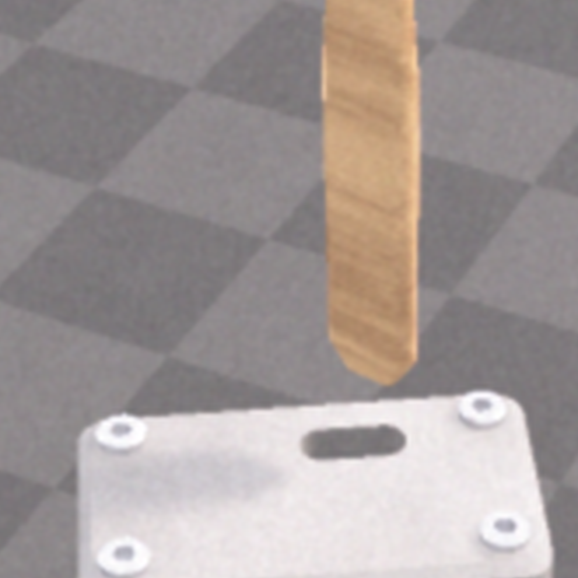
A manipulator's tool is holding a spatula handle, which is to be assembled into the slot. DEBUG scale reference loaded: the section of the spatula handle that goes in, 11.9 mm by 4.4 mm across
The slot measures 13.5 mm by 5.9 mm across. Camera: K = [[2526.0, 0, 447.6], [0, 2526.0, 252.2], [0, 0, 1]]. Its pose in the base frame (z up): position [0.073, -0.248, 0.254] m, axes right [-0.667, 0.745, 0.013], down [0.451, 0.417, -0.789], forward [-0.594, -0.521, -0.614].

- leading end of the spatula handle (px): (372, 371)
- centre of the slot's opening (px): (353, 442)
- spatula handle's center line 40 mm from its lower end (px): (370, 95)
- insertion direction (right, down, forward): [-0.01, 0.79, 0.61]
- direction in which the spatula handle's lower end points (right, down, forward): [-0.01, 0.79, 0.61]
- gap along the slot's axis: 13.7 mm
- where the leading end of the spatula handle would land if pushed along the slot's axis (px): (373, 455)

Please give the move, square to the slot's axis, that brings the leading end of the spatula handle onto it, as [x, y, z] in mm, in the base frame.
[-0.1, -3.5, 0.0]

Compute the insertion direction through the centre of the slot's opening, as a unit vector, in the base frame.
[0.00, 0.00, -1.00]

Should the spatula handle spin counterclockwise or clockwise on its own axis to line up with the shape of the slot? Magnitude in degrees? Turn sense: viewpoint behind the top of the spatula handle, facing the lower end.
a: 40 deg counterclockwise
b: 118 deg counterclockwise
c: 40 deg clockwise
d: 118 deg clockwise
a

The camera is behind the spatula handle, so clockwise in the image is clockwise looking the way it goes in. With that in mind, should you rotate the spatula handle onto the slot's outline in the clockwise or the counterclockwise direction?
Rotate it in the counterclockwise direction.

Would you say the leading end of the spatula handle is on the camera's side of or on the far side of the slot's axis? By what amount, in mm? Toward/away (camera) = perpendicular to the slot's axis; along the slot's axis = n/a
camera's side, 2.5 mm

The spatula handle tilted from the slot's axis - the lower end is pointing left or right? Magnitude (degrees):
0 deg

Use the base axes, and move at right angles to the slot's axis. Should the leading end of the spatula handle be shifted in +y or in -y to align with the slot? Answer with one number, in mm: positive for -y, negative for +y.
3.5

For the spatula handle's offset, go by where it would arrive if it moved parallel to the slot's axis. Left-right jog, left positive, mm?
2.4 mm

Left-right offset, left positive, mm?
-2.4 mm
